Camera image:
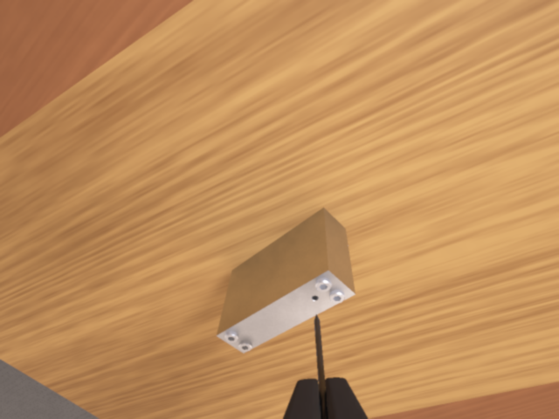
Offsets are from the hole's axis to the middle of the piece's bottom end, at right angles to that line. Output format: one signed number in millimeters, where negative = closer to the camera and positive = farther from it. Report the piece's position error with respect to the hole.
-6

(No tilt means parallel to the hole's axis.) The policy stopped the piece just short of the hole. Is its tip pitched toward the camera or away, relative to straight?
Its tip is pitched away from the camera.

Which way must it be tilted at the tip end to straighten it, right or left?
right

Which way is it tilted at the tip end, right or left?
left

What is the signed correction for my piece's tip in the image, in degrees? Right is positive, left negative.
2.0°
